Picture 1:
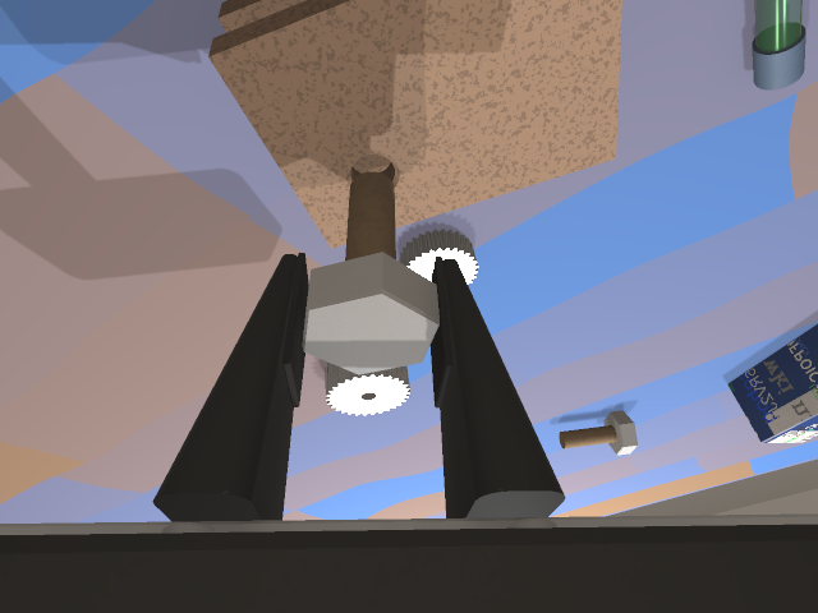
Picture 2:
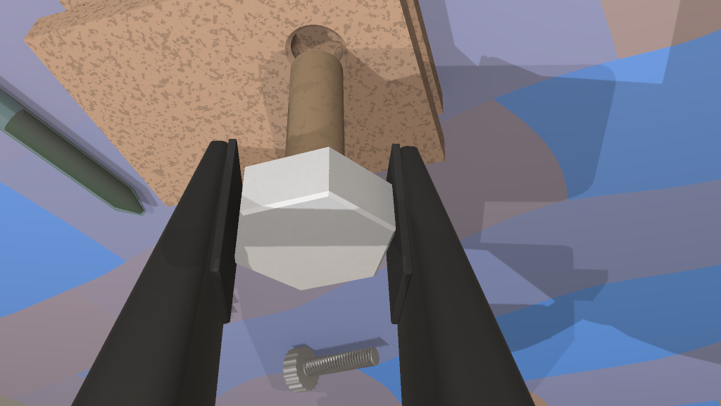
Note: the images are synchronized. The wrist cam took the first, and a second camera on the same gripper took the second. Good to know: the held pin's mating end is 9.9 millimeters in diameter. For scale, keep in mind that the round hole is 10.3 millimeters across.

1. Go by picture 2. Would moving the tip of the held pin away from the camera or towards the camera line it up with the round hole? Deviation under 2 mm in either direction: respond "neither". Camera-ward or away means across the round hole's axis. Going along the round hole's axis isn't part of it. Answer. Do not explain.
neither

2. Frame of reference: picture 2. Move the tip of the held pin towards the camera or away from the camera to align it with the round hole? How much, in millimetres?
0.3 mm towards

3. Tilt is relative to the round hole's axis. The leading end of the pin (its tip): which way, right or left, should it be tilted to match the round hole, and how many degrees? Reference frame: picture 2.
Right, 5°

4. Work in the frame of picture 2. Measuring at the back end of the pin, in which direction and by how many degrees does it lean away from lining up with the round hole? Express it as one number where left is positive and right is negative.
-5°
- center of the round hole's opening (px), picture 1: [373, 176]
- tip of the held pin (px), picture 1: [372, 190]
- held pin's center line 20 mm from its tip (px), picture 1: [370, 254]
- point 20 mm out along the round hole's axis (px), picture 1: [381, 236]
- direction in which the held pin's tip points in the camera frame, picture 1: [-0.03, -0.78, 0.62]
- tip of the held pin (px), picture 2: [316, 71]
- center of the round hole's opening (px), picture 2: [316, 52]
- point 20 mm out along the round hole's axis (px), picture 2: [304, 122]
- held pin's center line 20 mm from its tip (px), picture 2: [315, 148]
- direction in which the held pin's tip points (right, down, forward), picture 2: [-0.03, -0.78, 0.62]
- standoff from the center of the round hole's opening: 5.4 mm
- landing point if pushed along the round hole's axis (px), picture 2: [319, 54]
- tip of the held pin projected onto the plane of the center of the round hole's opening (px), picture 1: [370, 174]

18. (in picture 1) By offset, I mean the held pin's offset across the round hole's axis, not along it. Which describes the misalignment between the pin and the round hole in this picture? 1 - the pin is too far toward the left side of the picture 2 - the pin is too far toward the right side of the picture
1

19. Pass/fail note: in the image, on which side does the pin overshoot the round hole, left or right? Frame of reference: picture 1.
Left

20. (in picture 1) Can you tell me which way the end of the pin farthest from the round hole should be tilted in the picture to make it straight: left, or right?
Right

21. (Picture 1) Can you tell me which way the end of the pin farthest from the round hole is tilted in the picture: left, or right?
Left
